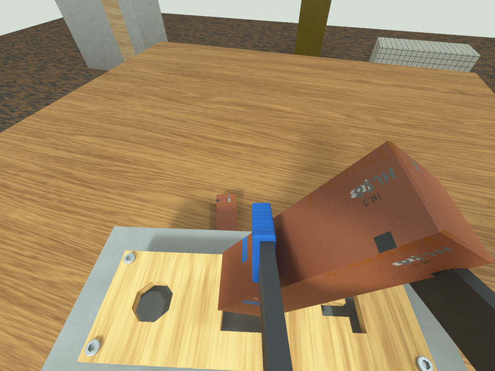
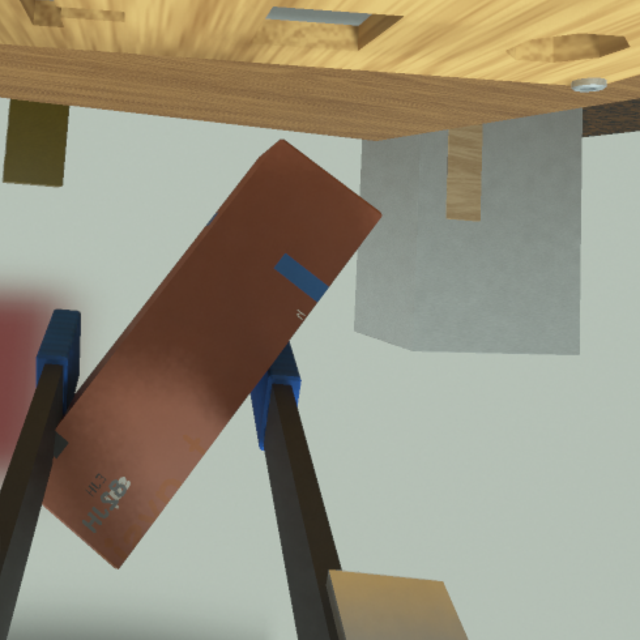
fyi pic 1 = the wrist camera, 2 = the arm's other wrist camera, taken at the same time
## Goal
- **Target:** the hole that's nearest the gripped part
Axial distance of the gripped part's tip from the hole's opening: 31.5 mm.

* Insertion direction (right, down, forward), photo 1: [0.00, 0.67, 0.74]

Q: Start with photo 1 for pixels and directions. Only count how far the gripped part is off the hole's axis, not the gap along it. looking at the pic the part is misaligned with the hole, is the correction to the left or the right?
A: to the right
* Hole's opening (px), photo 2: (319, 31)
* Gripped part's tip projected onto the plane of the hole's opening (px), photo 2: (323, 32)
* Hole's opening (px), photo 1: (245, 305)
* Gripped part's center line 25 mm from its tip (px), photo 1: (279, 268)

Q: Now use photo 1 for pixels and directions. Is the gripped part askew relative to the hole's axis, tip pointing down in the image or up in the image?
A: Up

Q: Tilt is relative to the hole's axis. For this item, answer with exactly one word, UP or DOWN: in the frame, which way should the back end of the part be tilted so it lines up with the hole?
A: UP

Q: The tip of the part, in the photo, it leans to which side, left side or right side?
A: left
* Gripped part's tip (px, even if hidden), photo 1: (242, 284)
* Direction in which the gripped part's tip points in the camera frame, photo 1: [-0.56, 0.52, 0.65]

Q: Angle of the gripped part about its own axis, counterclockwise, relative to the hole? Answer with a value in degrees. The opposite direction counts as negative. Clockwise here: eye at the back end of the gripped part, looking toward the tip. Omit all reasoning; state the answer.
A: 2

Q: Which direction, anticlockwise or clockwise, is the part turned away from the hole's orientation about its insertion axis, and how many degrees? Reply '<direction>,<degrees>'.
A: anticlockwise,2
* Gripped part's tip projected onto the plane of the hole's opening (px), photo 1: (244, 304)
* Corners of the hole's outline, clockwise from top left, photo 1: (225, 280), (268, 282), (269, 333), (220, 330)
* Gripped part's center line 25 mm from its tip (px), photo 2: (242, 277)
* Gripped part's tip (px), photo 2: (316, 181)
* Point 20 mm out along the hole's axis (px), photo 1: (245, 293)

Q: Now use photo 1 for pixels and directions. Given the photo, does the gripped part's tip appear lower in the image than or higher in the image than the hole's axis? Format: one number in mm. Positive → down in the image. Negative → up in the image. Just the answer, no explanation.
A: -0.5
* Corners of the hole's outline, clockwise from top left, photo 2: (273, 6), (405, 16), (357, 51), (248, 43)
